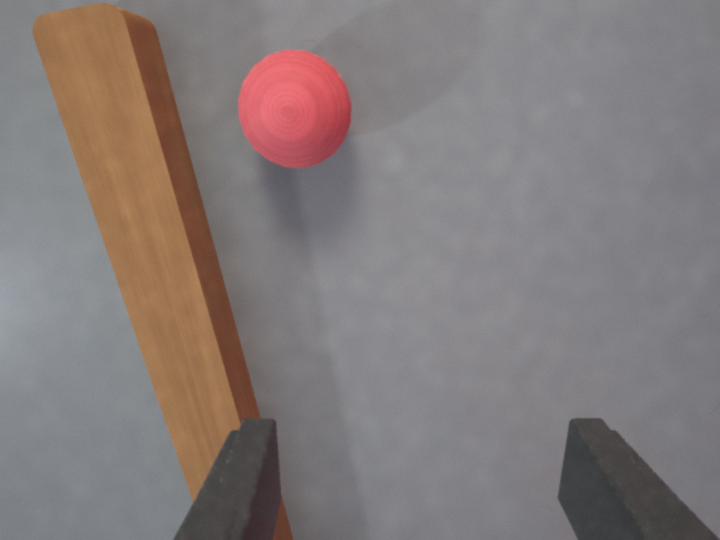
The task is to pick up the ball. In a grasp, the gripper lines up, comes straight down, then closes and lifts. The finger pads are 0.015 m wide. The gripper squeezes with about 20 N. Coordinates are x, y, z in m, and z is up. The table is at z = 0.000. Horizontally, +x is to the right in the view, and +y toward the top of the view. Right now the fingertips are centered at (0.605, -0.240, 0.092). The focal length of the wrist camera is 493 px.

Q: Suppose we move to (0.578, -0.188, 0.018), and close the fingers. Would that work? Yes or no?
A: Yes
